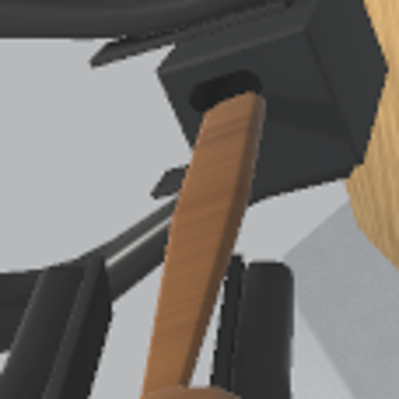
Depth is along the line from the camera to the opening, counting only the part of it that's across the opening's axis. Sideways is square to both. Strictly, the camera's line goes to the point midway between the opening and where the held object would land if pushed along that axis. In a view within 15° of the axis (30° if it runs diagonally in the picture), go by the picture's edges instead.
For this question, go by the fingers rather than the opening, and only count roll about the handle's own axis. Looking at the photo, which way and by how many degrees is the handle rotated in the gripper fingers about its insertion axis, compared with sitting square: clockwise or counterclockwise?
counterclockwise, 20.1°

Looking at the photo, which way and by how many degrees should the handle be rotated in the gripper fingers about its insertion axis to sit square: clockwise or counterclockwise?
clockwise, 20.1°

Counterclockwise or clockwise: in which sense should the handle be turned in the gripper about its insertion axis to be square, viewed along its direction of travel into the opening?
Clockwise

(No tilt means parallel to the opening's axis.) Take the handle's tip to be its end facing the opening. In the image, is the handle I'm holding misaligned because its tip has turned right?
No

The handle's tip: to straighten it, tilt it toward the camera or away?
Toward, by 6.1°.

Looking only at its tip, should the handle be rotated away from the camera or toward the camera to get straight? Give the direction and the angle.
Toward the camera, 6.1°

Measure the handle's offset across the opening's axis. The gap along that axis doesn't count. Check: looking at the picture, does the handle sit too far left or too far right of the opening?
Too far right

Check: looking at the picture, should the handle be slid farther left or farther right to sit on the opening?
Farther left

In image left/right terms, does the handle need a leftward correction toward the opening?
Yes
